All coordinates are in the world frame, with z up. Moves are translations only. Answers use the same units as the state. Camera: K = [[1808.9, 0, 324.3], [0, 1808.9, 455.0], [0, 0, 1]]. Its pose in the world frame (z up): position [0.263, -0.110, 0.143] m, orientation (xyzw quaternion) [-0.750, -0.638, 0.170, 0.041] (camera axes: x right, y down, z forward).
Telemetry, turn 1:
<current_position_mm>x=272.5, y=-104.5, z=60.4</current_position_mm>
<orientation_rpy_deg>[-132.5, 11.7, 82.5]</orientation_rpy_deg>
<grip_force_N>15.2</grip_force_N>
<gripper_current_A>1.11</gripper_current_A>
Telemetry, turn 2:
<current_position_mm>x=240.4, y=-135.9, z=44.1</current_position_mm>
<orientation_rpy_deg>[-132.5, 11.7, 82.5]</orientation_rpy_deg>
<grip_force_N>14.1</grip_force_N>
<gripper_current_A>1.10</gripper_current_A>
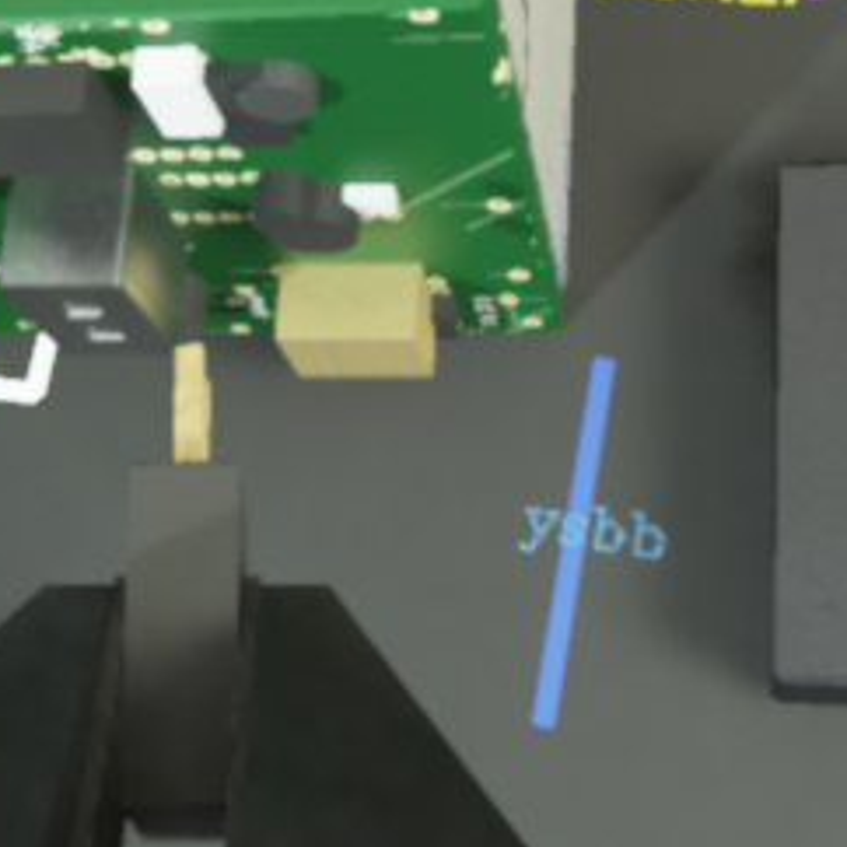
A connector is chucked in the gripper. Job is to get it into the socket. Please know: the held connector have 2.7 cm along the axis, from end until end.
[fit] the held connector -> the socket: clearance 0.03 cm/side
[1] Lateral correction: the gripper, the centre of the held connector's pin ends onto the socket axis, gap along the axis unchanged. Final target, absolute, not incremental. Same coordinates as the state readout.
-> x=237.7, y=-148.8, z=27.5
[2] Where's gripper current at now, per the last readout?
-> 1.10 A
